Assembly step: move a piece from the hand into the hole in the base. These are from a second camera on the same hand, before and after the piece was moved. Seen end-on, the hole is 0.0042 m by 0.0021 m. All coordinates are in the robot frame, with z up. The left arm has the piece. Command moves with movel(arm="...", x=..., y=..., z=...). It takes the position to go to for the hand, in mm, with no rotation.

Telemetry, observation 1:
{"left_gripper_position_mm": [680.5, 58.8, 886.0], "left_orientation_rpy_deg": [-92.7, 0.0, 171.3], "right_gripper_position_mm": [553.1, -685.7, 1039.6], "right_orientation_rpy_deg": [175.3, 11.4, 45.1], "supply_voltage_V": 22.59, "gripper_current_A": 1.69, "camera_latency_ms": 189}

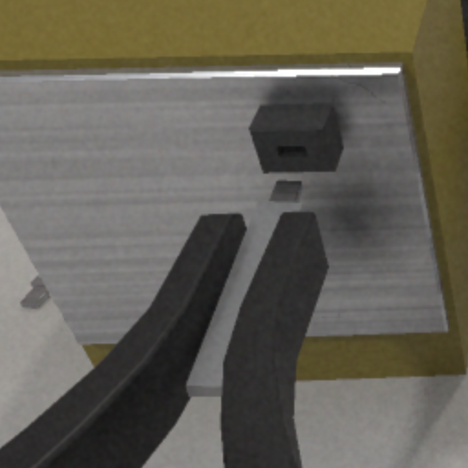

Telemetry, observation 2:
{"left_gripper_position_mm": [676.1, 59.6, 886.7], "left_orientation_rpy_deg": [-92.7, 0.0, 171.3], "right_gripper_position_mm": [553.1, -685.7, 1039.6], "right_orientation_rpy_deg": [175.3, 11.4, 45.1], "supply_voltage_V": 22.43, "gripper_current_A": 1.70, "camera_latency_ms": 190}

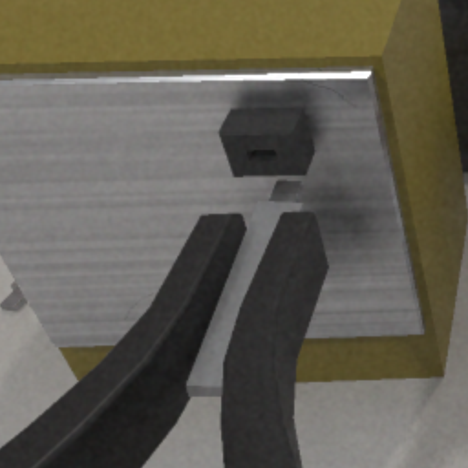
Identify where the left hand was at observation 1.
[680.5, 58.8, 886.0]

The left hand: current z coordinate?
886.7
